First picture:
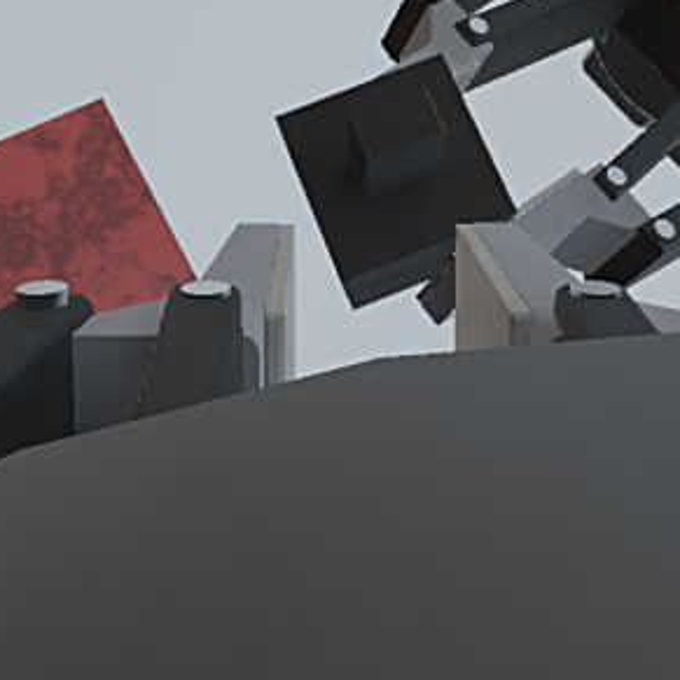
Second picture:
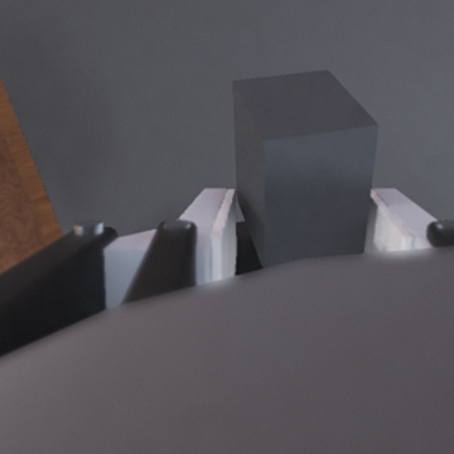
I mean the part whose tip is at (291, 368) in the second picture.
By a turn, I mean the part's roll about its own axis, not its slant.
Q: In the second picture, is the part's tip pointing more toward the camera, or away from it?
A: away

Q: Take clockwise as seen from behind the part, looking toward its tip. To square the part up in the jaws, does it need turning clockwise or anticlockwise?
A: clockwise

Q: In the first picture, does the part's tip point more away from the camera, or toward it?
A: toward
